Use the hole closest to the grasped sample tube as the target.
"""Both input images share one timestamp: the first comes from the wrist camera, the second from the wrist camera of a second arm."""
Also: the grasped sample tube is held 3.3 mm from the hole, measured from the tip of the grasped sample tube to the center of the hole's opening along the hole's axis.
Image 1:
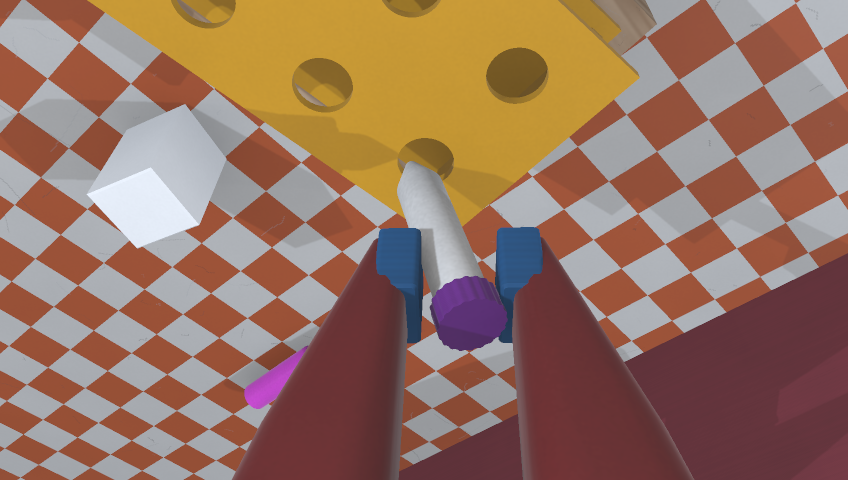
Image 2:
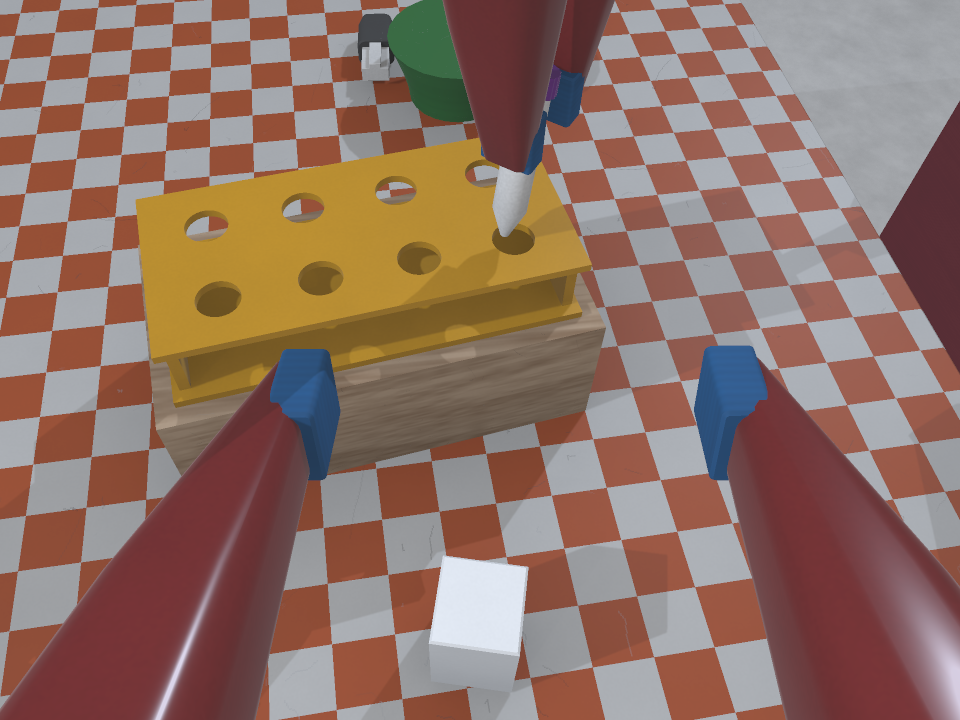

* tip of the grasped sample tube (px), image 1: (411, 165)
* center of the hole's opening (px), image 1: (425, 162)
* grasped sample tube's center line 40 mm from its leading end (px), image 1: (462, 299)
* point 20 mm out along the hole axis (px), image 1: (422, 223)
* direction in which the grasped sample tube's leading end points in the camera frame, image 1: [-0.22, -0.62, 0.75]
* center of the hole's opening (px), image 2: (513, 238)
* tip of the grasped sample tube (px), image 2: (504, 234)
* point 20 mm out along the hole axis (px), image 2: (518, 184)
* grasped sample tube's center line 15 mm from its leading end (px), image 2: (514, 185)
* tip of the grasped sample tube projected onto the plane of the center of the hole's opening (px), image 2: (503, 243)
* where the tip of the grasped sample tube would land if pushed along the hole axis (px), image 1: (411, 156)

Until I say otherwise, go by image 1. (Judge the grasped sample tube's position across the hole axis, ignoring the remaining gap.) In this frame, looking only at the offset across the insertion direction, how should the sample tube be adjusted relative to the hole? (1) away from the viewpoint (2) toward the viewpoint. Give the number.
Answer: 1

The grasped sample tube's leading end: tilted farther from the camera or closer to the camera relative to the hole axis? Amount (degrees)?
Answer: farther, 2 degrees

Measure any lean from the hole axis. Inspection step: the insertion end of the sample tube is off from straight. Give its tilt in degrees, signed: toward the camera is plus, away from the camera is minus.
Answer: -2°
